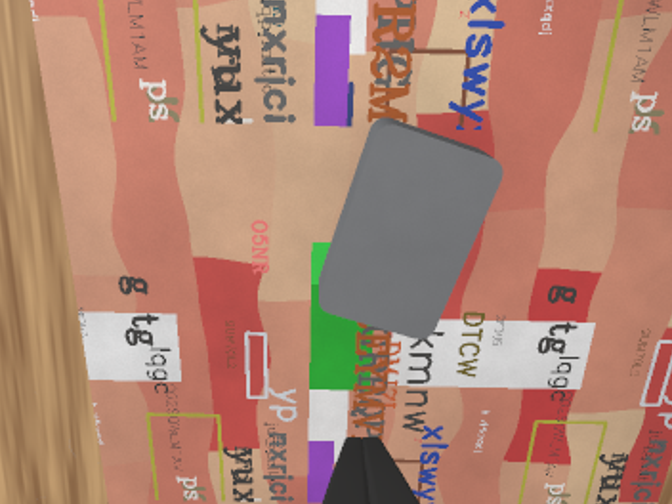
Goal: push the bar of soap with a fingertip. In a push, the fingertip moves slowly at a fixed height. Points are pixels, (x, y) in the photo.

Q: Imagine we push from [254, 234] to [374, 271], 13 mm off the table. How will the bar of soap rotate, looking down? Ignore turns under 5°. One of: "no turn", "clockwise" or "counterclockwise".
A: counterclockwise
